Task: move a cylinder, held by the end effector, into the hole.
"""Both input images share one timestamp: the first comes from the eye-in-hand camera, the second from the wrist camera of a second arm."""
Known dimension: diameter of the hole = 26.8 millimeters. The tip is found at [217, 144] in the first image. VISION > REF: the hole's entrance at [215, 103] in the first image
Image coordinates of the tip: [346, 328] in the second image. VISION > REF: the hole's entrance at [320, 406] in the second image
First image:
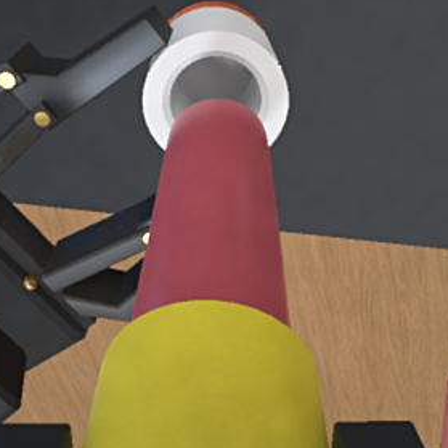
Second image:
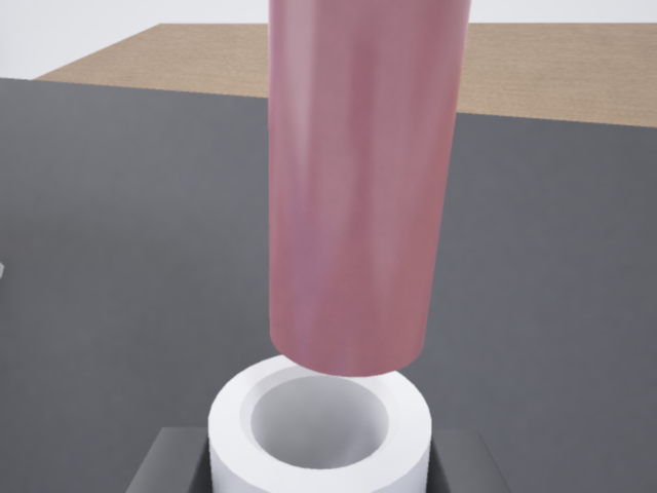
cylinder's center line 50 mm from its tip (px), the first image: [213, 262]
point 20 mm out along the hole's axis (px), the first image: [217, 128]
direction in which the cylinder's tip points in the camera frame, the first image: [0.04, -0.45, 0.89]
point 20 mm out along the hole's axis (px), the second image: [321, 310]
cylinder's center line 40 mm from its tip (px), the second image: [362, 81]
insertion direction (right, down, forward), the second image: [-0.01, 0.97, 0.26]
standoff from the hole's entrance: 18.0 mm
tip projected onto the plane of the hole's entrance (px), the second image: [343, 417]
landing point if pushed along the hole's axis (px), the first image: [216, 120]
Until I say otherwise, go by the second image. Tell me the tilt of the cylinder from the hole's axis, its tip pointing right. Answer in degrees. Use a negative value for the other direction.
-2
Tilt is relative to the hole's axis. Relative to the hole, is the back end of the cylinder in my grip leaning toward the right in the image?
Yes
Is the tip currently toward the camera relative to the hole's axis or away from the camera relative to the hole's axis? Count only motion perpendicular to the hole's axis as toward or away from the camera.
toward
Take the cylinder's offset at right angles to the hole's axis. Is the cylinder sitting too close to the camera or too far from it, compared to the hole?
Too close
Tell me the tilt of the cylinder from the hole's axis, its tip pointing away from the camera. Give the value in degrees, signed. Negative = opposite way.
4
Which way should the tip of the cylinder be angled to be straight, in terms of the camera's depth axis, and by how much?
Toward the camera, 4°
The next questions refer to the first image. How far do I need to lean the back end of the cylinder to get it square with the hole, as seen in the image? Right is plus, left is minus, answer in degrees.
3°
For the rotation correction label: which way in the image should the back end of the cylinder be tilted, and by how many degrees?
Right, 3°
